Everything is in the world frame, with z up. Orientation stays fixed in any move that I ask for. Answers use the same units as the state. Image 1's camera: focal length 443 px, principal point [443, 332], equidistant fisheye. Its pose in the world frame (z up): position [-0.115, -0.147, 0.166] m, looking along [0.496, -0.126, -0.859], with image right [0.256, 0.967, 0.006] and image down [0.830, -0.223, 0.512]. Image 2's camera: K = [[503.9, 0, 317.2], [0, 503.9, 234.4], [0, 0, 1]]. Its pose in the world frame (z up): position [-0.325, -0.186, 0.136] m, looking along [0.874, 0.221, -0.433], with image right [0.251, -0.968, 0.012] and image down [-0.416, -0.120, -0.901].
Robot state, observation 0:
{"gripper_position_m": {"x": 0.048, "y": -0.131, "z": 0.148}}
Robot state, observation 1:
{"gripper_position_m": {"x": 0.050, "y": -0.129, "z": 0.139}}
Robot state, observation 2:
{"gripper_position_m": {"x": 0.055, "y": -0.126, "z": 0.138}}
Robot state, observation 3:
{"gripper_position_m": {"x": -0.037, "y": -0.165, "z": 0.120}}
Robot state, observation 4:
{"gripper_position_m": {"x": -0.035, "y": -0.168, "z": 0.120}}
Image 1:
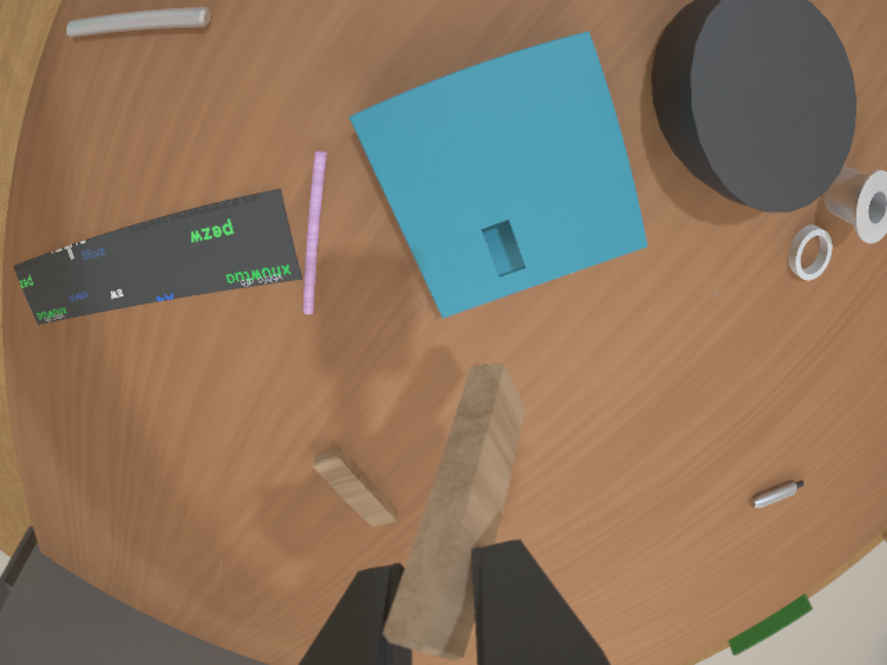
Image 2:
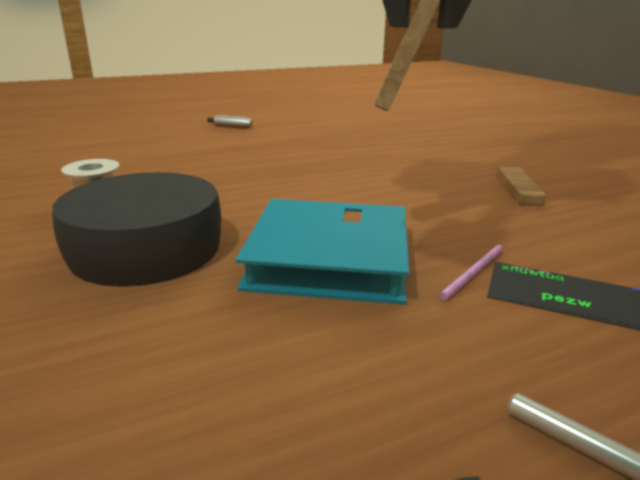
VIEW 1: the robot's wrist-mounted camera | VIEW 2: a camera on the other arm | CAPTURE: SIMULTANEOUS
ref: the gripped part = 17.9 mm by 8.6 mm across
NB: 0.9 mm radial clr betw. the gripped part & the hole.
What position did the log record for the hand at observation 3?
{"x": -0.037, "y": -0.165, "z": 0.120}
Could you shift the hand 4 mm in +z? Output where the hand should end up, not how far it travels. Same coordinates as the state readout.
{"x": -0.035, "y": -0.168, "z": 0.124}
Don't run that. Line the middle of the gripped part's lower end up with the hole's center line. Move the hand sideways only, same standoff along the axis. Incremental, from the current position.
{"x": -0.011, "y": 0.011, "z": 0.000}
